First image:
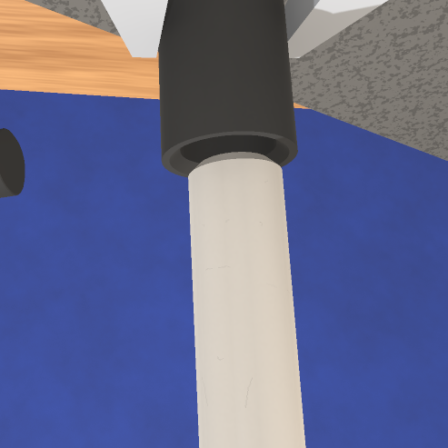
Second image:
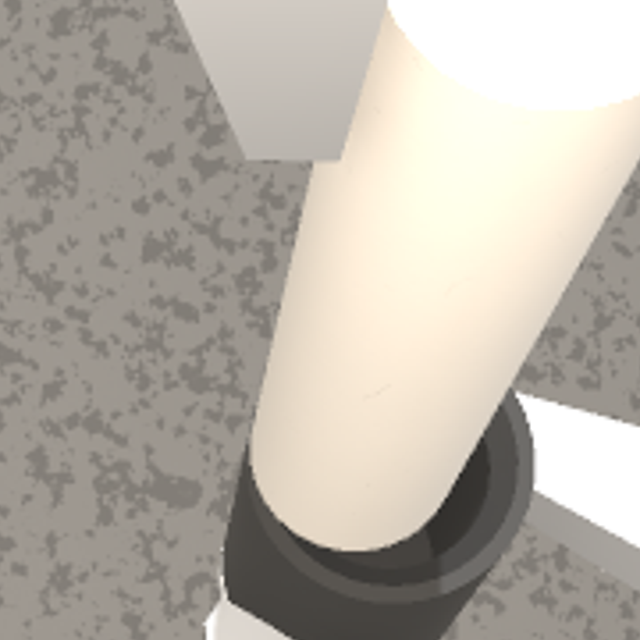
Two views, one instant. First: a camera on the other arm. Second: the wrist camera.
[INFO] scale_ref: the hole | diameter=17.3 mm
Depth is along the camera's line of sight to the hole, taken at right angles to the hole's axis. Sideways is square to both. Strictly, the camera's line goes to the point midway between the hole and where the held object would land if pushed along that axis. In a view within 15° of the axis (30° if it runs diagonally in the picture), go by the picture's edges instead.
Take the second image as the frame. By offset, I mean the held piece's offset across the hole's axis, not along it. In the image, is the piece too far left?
Yes
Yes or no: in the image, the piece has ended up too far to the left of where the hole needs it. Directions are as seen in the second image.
Yes
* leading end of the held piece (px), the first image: (233,164)
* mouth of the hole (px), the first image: (228,158)
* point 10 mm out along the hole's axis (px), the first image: (231,211)
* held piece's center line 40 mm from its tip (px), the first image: (247,388)
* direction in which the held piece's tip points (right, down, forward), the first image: [-0.01, -0.97, 0.25]
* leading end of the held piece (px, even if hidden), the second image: (350,457)
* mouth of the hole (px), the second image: (390,461)
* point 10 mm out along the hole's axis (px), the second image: (407,424)
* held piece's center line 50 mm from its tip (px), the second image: (445,214)
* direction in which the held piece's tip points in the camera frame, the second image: [0.00, 0.13, 0.99]
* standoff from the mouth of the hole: 0.2 mm
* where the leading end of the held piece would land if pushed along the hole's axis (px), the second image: (350,458)
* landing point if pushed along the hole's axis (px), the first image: (233,164)
